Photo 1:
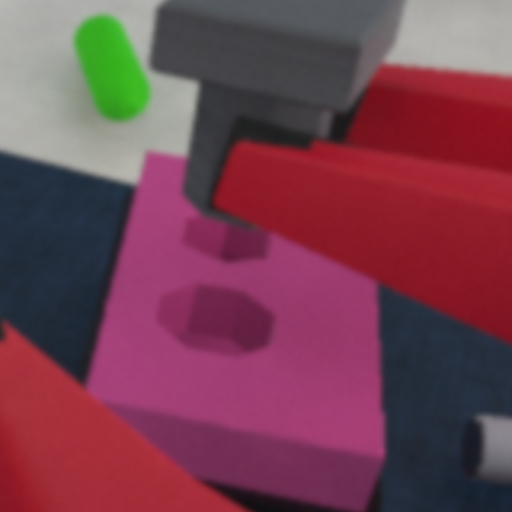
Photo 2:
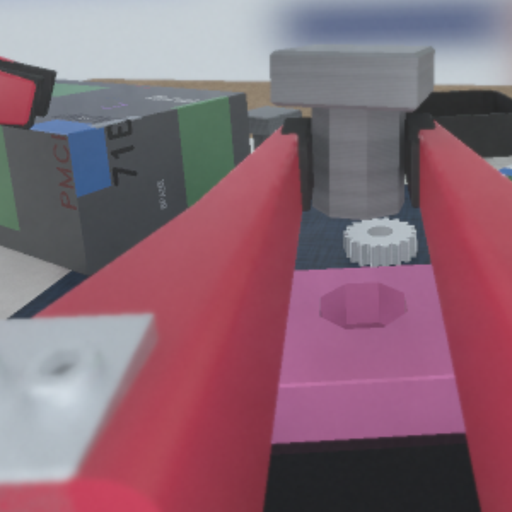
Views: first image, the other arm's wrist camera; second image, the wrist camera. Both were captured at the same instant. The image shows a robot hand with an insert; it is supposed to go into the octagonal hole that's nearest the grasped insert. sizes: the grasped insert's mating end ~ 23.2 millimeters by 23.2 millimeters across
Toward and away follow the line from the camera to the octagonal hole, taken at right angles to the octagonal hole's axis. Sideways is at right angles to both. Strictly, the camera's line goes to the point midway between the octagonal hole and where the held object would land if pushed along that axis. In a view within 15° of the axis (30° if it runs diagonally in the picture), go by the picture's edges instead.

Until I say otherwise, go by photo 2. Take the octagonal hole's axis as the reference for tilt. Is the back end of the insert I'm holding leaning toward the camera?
No.
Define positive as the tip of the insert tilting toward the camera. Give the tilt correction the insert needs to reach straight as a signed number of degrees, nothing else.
-2
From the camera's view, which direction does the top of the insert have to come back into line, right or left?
Left
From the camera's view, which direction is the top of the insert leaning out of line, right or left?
Right
